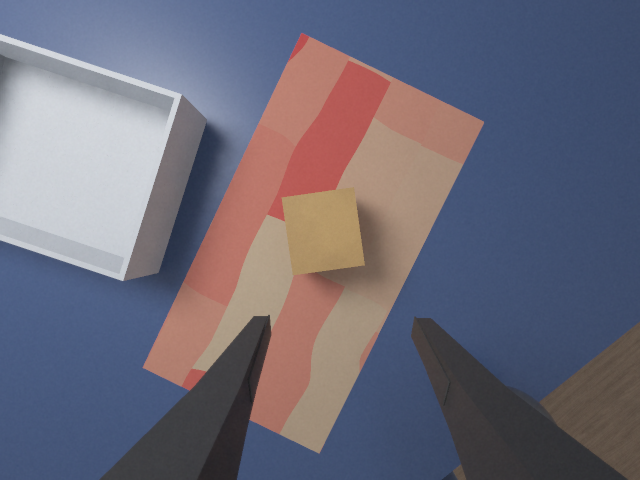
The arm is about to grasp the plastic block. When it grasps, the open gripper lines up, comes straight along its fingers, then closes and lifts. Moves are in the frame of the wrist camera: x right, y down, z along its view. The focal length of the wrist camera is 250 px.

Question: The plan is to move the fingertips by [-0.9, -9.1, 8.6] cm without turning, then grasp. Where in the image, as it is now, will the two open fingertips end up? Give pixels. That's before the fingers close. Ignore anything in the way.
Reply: [279, 184] and [364, 184]

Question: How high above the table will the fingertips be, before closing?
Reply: 3.6 cm

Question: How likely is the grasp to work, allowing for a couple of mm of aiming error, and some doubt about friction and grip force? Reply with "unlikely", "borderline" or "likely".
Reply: borderline

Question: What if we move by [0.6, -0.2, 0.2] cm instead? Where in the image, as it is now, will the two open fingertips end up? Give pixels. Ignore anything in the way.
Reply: [282, 320] and [422, 321]

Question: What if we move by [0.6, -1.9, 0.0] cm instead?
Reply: [282, 286] and [424, 288]
